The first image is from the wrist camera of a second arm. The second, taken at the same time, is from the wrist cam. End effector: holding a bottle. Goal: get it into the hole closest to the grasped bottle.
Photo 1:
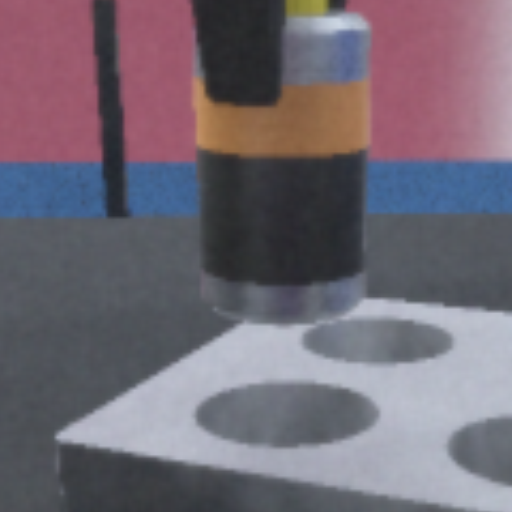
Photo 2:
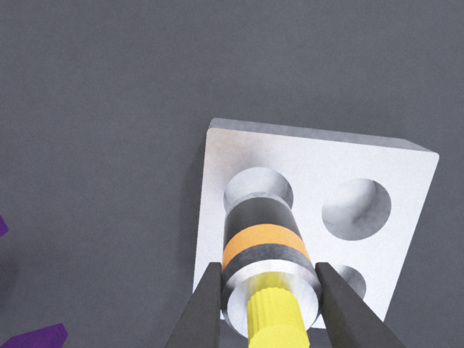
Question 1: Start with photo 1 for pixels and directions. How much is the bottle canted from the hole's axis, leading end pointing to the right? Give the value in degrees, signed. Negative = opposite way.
-1

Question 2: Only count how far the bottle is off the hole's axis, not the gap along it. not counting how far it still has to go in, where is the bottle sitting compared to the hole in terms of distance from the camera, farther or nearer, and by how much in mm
nearer, 2 mm

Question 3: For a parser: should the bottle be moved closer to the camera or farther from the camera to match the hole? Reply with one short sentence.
It should be moved farther from the camera.
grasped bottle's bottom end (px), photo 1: [283, 305]
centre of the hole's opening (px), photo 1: [287, 412]
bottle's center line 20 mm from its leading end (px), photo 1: [282, 190]
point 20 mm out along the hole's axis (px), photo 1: [285, 305]
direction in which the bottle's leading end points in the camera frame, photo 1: [-0.01, 0.93, 0.37]
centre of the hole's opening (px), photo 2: [258, 200]
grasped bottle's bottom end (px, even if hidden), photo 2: [258, 221]
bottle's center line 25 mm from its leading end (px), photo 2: [264, 257]
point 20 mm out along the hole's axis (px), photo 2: [262, 220]
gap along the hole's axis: 21 mm
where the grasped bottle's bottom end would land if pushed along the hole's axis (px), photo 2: [255, 200]
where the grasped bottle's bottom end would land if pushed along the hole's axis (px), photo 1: [284, 415]
